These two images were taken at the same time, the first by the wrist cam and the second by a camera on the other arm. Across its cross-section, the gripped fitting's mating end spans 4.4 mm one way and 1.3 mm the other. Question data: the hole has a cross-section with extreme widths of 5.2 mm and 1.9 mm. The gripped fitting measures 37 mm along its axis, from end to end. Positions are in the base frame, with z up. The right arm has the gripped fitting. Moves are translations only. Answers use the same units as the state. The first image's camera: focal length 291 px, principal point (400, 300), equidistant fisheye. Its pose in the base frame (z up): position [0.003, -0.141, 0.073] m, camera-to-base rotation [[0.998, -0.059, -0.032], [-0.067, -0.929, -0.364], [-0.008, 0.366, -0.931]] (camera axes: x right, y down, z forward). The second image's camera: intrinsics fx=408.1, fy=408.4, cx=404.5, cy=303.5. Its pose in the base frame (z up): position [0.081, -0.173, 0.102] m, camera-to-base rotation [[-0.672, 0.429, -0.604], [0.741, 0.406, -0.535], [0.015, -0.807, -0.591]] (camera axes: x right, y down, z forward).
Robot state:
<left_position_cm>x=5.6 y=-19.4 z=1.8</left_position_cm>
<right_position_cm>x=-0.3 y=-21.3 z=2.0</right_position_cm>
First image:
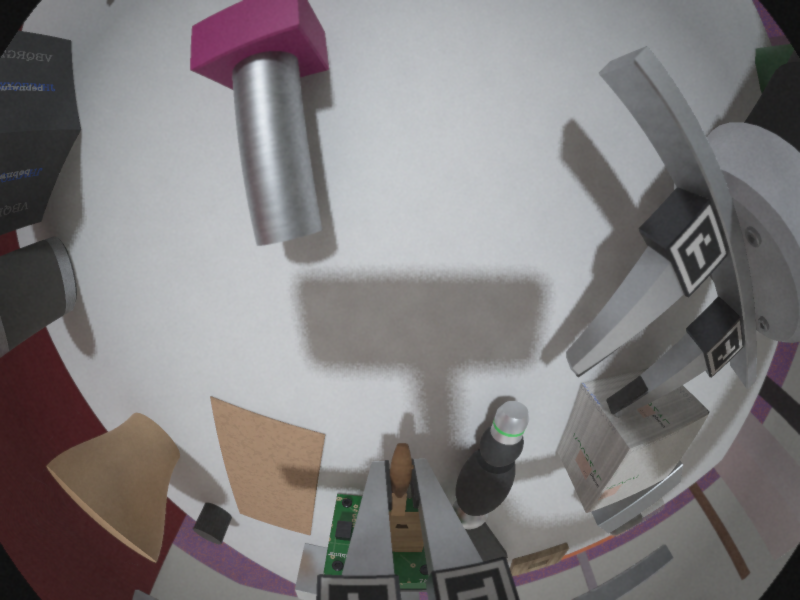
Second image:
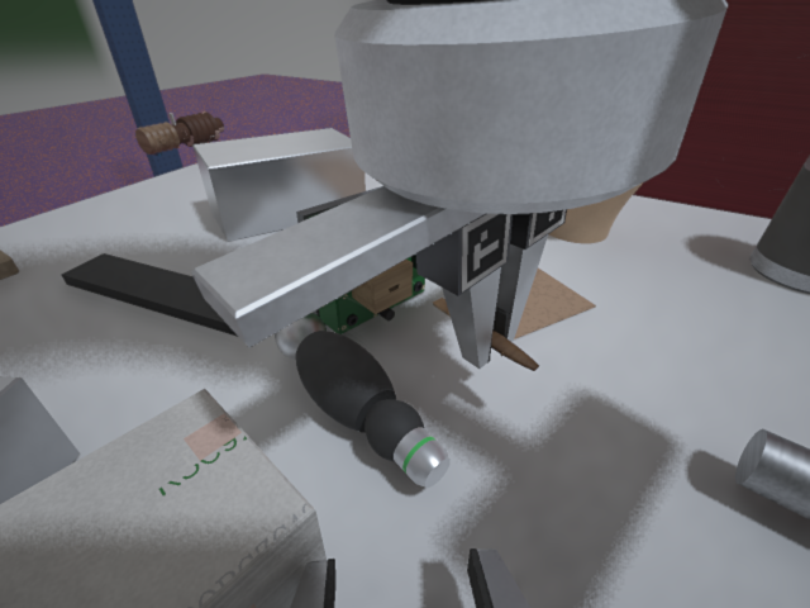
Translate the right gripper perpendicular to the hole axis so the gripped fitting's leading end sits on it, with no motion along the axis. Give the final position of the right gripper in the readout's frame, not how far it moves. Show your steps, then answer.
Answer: Now at x=-0.3 y=-21.3 z=2.0
Move by x=0.2 y=0.0 z=-0.4
x: -0.3 + 0.2 = -0.1
y: -21.3 + 0.0 = -21.3
z: 2.0 - 0.4 = 1.6
So: x=-0.1 y=-21.3 z=1.6
